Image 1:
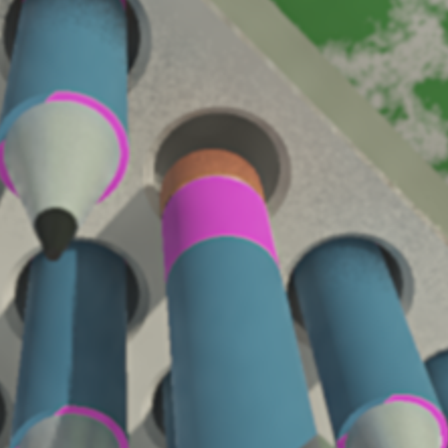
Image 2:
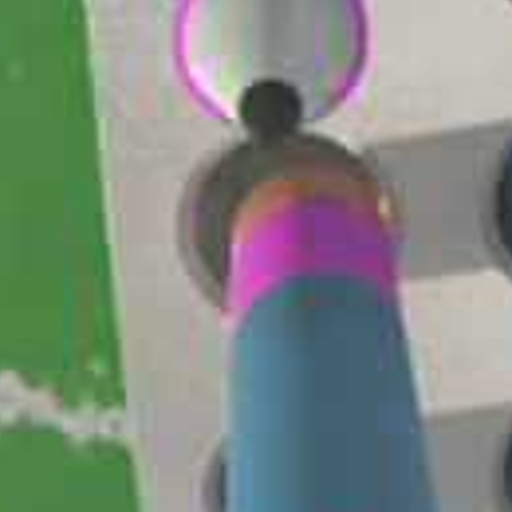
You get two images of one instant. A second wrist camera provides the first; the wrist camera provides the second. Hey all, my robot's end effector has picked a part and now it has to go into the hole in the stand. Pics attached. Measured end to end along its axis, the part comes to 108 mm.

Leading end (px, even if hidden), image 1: (210, 193)
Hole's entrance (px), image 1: (217, 175)
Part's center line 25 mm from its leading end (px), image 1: (221, 270)
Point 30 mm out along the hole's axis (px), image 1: (232, 265)
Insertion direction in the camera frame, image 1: [-0.15, -0.42, 0.90]
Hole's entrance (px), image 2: (289, 228)
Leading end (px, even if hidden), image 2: (310, 237)
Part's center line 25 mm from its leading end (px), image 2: (317, 331)
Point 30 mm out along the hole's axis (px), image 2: (294, 341)
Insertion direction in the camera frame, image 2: [-0.08, -0.27, 0.96]
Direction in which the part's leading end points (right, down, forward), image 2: [-0.09, -0.27, 0.96]
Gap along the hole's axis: 3 mm
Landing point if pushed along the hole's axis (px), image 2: (309, 226)
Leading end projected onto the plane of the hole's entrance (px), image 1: (209, 184)
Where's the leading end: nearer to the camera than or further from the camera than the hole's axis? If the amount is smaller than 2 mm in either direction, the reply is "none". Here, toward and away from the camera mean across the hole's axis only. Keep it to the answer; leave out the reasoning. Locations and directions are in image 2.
none
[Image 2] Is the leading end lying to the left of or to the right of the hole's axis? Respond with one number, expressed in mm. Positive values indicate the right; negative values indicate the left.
2
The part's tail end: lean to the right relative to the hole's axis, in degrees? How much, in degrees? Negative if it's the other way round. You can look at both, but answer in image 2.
0
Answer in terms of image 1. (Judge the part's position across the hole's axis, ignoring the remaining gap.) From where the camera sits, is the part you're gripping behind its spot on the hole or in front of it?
Behind
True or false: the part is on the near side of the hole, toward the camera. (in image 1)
False
